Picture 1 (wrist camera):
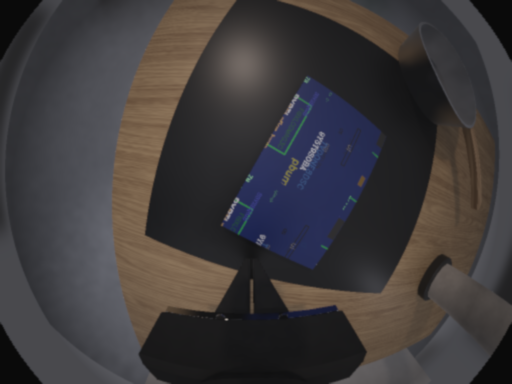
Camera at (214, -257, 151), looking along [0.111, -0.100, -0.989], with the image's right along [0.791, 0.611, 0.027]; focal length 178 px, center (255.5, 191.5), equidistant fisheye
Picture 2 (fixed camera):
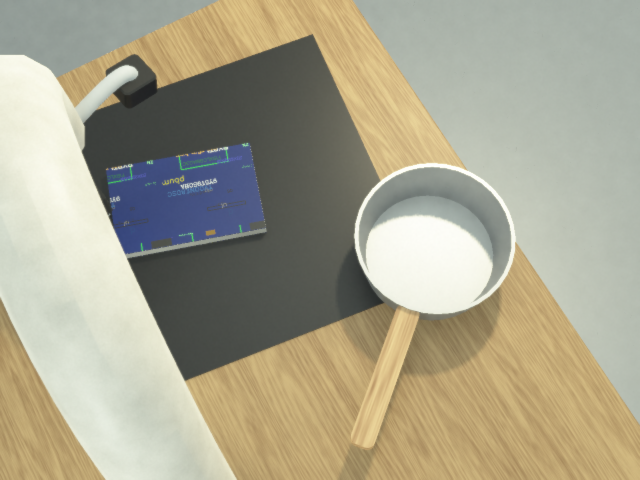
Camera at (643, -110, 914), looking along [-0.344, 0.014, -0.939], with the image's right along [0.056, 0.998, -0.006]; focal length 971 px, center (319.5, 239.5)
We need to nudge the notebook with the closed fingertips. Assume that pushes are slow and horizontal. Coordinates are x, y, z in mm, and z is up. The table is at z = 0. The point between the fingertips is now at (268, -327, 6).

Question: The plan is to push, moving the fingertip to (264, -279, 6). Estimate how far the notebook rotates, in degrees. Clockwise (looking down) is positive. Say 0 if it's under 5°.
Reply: 0

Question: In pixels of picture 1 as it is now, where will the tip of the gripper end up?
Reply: (281, 222)

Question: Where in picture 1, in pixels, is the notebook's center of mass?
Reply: (313, 175)

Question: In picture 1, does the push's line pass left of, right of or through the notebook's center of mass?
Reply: Through it
